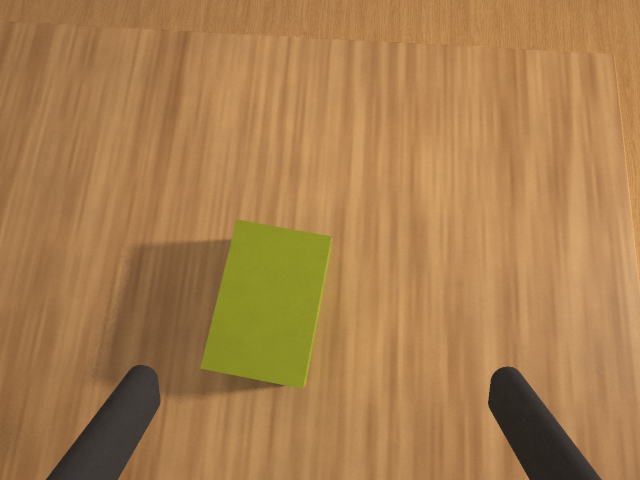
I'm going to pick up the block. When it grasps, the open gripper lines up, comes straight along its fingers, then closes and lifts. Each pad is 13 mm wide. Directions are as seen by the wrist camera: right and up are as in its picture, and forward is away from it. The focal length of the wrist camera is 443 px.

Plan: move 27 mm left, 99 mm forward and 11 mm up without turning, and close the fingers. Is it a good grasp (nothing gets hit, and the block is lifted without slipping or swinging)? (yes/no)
yes
